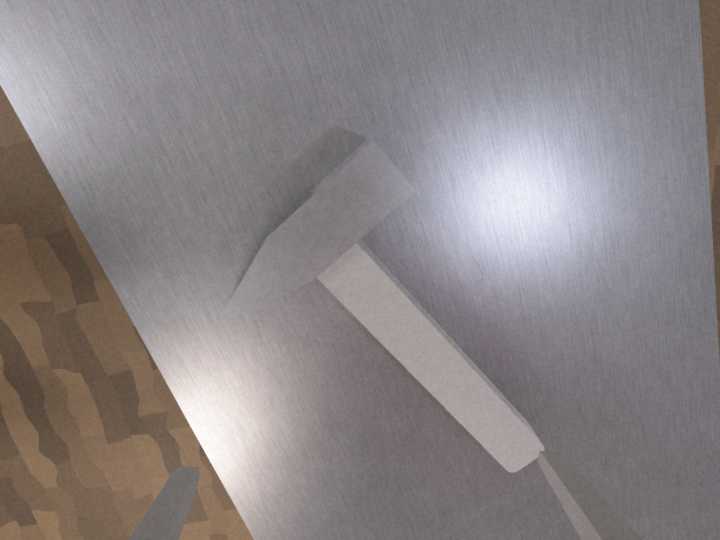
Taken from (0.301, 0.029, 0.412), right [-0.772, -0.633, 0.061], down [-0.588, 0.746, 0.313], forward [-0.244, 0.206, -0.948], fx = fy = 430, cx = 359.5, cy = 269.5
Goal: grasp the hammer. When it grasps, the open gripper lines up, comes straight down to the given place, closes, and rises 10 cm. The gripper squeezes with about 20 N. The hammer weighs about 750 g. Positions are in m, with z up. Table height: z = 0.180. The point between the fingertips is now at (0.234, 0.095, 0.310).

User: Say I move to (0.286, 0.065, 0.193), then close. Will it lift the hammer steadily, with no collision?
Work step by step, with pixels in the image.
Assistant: Open fingertips: (211, 206) and (409, 204)
Their height above the table: 0.013 m
Way in: clear.
The fingers overlap it by 0.017 m from their tips.
Width at the pads: 0.042 m
Once gripped, the pads press on it about 30° from head-on.
Weight: about 750 g
Center of mass: (331, 240), 0.018 m horizontally from the middle of where it's gripped
That's more twist than the pads can resist.
Answer: No.

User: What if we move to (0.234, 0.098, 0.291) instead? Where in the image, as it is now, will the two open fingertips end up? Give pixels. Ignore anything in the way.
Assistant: (211, 432) and (506, 421)
